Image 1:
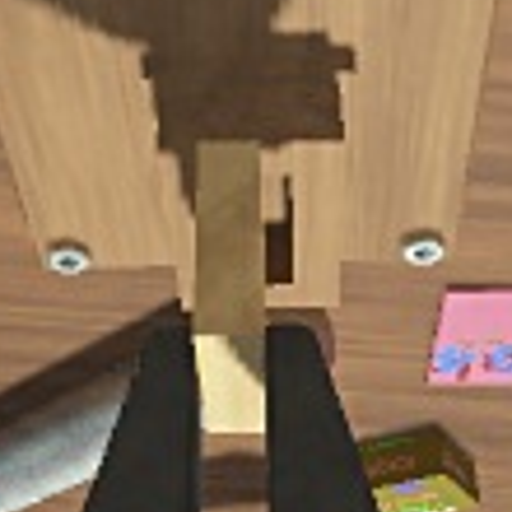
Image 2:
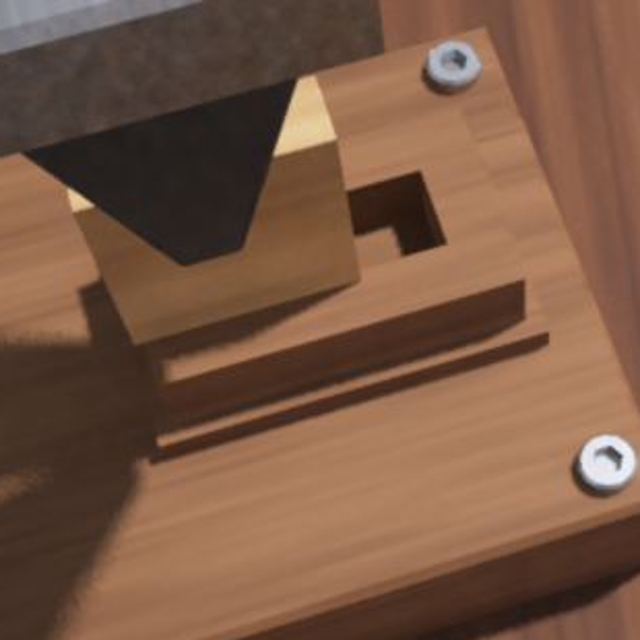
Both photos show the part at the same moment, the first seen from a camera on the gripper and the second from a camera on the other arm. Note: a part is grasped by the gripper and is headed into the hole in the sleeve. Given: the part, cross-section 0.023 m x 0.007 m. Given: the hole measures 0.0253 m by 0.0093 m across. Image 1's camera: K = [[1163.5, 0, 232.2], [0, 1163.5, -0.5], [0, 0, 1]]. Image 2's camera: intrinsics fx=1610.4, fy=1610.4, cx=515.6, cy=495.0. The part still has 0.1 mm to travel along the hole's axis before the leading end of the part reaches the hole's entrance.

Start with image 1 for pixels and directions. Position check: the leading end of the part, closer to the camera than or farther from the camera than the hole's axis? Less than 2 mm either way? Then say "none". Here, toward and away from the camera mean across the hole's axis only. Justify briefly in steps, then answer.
Image 1: leading end at (233, 198), hole at (255, 233)
Image 2: leading end at (240, 283), hole at (313, 241)
Let g be the gap along the axis, d the offset away from image 1's camera, and s the offset to the right in image 1
s ≈ -2.8 mm
In image 1 it looks -4.2 mm out along the axis: 0.84 g + 0.54 d + 0.01 s = -4.2
In image 2 it looks -8.0 mm across the axis (right is positive): 1.0 d - 0.05 s = -8.0
Solving: g = 0.3 mm, d = -8.1 mm
Answer: Closer
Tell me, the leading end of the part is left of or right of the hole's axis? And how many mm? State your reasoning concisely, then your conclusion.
Leading end at (233, 198), hole at (255, 233)
Gap along the axis ≈ 0.1 mm
Pushed straight in, it lands at (233, 197)
Its miss has a component of 22.3 px left
Scale that way ≈ 8.1 px/mm
Offset = 22.3 / 8.1 = 2.8 mm
Answer: 2.8 mm left
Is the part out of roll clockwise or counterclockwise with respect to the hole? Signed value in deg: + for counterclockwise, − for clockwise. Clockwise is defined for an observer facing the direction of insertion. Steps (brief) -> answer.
Across its leading end, its midline runs from (204, 199) to (262, 197)
Matched to the hole, that would run from (204, 199) to (262, 197)
So it's rolled about 0°
Answer: 0
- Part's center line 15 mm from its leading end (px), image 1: (233, 311)
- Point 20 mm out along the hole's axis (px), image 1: (258, 384)
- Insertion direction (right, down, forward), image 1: [0.00, -0.72, 0.69]
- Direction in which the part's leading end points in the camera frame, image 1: [0.00, -0.72, 0.69]
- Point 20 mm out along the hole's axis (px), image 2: (287, 122)
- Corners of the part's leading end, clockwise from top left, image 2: (118, 286), (342, 223), (361, 280), (134, 345)
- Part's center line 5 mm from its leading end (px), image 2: (231, 257)
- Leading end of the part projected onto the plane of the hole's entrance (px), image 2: (240, 284)
